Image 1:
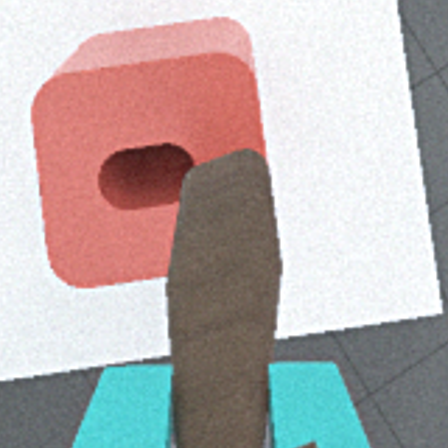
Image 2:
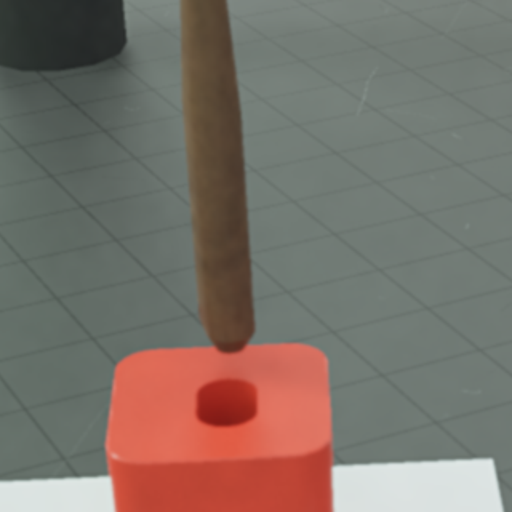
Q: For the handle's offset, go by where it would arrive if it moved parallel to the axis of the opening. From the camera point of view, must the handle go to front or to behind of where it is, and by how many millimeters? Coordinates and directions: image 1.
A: To behind, 3.9 mm

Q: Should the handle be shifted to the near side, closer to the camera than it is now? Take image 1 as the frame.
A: No

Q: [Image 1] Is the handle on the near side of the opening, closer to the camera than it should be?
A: Yes

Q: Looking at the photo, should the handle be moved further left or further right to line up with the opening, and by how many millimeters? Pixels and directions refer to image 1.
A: Further left, 14.3 mm

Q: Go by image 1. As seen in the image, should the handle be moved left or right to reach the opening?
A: Left

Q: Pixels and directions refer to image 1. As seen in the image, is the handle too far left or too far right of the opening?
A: Too far right

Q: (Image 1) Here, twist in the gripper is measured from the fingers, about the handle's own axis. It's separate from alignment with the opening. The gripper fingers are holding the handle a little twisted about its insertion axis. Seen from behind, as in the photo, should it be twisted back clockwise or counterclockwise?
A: Clockwise

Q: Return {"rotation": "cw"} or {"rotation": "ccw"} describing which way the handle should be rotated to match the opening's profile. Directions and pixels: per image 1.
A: {"rotation": "cw"}

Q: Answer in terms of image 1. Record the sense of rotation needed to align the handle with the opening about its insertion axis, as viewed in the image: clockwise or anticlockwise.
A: clockwise
